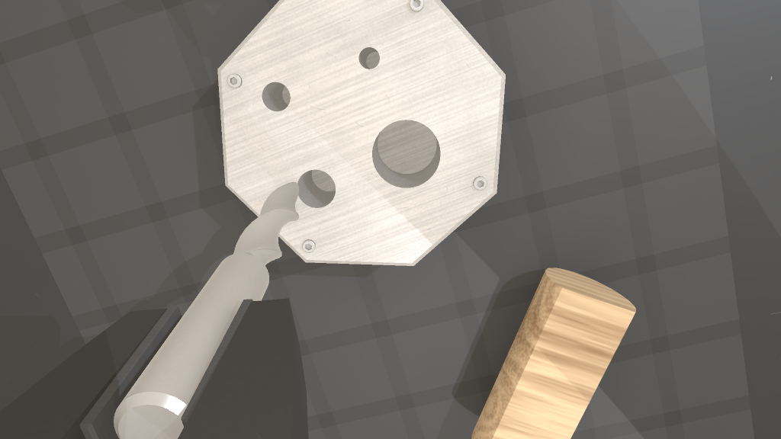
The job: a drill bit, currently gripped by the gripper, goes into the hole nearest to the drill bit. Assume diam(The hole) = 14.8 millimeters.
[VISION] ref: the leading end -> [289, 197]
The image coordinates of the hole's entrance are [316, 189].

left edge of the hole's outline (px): [296, 188]
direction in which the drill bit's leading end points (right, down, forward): [-0.02, -0.33, 0.94]
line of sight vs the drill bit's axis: 20°
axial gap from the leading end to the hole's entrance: 4.6 mm
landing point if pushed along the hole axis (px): [292, 194]
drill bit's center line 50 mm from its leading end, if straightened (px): [246, 237]

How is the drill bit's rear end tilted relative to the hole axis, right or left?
right

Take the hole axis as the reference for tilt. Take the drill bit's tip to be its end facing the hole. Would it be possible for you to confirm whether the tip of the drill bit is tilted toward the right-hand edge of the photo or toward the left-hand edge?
It is tilted toward the left-hand edge.

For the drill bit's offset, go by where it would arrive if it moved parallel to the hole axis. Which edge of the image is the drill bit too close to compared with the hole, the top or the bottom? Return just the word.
bottom

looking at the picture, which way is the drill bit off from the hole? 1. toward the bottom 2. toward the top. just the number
1

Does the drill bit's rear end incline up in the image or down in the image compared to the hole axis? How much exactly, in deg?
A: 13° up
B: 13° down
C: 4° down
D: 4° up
C
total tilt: 5°
